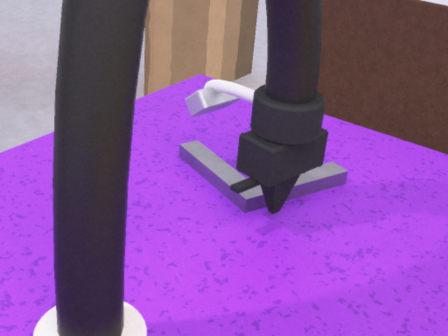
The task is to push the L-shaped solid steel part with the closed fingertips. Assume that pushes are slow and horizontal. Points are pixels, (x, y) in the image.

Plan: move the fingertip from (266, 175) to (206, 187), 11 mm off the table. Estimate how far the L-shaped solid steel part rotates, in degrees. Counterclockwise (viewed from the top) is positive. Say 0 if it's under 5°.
0
